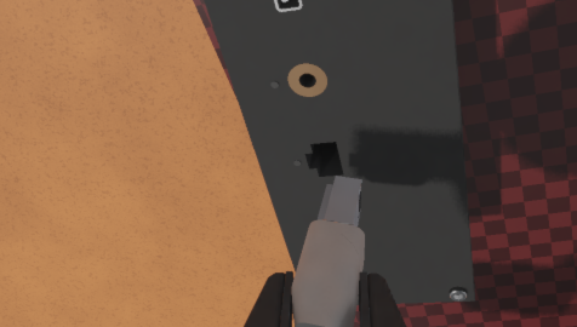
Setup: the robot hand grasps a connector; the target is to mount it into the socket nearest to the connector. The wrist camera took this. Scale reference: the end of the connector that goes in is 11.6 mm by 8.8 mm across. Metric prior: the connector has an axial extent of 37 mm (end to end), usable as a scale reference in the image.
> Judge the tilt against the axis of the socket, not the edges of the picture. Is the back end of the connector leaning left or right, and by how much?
Left, 7°
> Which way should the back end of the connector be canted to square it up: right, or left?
It should be canted right.
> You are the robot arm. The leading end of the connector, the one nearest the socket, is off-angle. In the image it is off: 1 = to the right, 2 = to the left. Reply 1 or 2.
1
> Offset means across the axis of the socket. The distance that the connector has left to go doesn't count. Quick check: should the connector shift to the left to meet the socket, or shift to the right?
It should shift to the left.
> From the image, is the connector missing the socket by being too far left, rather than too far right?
No
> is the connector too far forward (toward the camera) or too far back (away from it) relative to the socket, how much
too far forward, 0.8 mm
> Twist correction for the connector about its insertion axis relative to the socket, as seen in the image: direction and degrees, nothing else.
counterclockwise 11°
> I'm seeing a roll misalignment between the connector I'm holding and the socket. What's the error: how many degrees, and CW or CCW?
11° CW
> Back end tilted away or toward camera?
away
